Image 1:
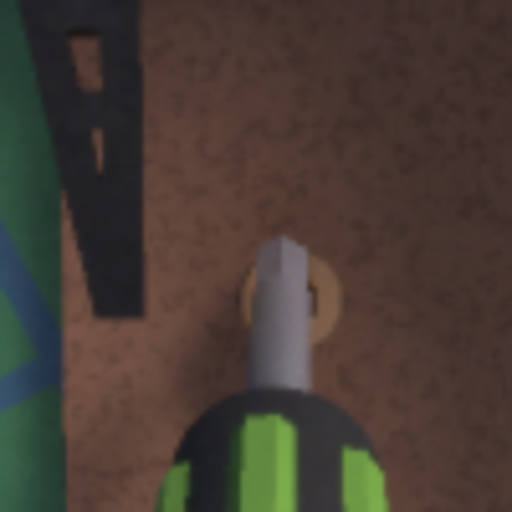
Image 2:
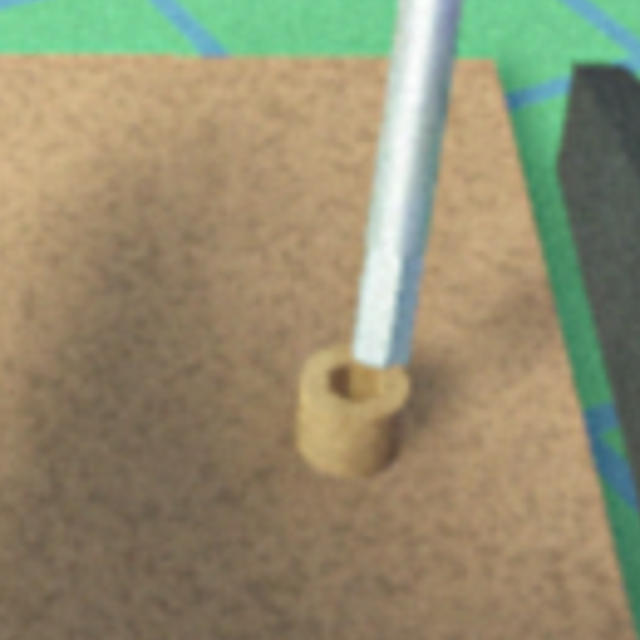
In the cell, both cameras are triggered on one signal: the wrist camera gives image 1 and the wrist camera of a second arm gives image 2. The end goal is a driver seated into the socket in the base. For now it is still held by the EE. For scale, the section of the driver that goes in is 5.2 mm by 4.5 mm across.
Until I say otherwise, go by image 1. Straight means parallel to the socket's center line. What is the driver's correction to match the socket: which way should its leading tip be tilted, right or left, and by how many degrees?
Left, 5.5 degrees
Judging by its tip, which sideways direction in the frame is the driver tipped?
Right
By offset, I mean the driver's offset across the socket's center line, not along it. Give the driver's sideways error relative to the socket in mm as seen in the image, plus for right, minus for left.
-1.5 mm
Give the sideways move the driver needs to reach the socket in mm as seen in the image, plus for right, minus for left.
+1.5 mm
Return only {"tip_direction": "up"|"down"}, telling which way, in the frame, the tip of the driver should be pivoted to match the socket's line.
{"tip_direction": "down"}
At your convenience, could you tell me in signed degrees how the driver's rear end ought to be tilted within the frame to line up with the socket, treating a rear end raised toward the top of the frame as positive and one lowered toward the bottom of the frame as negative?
+22.0°
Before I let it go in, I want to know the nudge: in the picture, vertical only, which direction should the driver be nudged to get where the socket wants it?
Down
